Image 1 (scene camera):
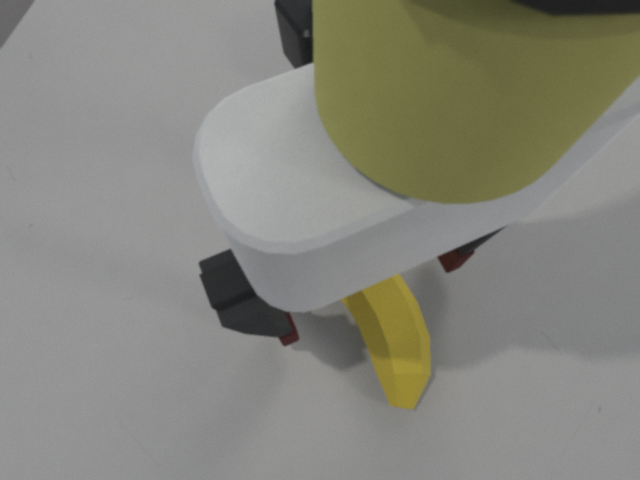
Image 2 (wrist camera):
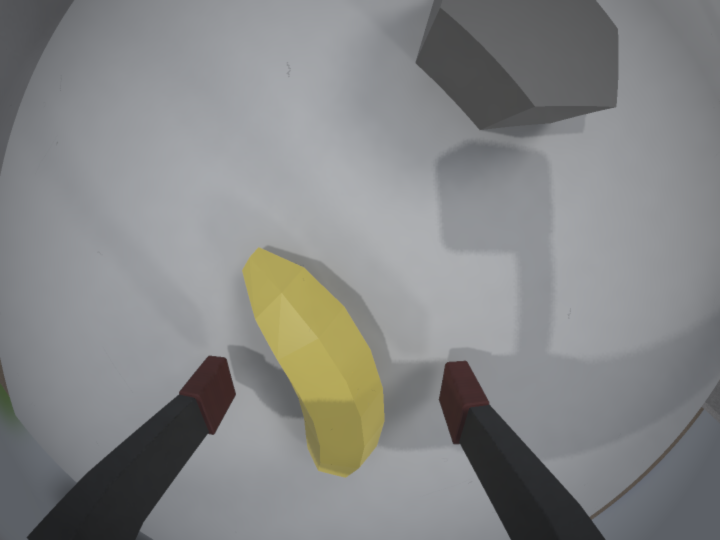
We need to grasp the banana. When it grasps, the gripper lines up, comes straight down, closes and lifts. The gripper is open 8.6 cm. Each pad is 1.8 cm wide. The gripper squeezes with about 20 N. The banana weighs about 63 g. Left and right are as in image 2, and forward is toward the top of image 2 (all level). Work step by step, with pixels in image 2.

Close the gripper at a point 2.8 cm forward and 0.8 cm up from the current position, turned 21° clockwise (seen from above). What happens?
Open fingertips: [209, 285] and [444, 368]
Their height above the table: 2.0 cm
Way in: clear.
The fingers overlap it by 0.9 cm from their tips.
They meet a corner or a slope.
That's too steep for friction to hold.
Answer: It slips out of the fingers as they lift.
